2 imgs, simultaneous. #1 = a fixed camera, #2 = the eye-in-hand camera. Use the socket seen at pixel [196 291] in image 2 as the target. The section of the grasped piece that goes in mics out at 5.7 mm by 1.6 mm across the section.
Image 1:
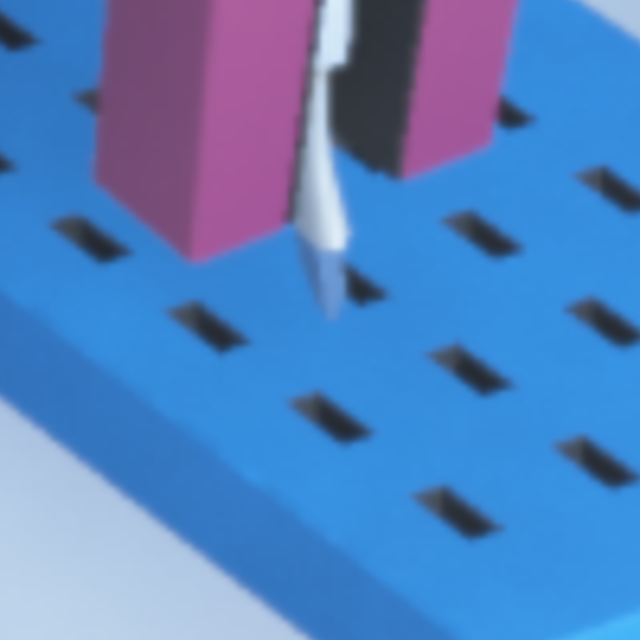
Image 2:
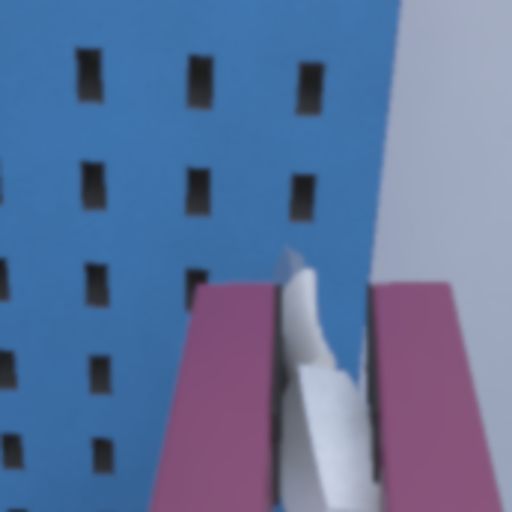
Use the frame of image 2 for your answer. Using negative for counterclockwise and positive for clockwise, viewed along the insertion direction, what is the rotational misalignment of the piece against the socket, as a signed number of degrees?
+17.3°

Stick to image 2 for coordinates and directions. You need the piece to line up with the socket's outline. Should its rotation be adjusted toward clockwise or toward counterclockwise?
It should be adjusted toward counterclockwise.

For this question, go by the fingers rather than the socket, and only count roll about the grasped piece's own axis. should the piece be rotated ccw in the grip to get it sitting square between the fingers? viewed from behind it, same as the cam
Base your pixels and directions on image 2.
yes

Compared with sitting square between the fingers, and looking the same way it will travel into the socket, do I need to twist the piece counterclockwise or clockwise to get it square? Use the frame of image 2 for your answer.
counterclockwise

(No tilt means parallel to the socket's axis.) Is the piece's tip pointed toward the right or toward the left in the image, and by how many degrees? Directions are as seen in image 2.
Toward the left, 9.1°

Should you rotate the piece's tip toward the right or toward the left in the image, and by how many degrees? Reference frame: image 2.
Toward the right, 9.1°

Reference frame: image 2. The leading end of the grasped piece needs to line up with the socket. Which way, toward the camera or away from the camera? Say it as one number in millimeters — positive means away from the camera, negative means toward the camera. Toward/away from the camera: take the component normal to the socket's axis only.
11.5

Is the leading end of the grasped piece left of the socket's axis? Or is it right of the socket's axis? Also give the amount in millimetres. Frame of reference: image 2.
Right, 9.7 mm

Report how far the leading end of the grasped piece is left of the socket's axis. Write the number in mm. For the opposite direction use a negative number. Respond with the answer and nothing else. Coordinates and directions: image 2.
-9.7
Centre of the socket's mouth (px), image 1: (347, 280)
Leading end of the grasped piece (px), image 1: (326, 310)
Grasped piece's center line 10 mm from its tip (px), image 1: (311, 191)
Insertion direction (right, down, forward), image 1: [-0.05, 0.85, 0.52]
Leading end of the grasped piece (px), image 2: (282, 255)
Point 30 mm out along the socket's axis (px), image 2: (176, 476)
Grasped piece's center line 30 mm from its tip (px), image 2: (323, 449)
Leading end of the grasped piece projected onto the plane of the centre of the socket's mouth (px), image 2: (284, 221)
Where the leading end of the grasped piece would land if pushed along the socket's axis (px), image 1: (324, 388)
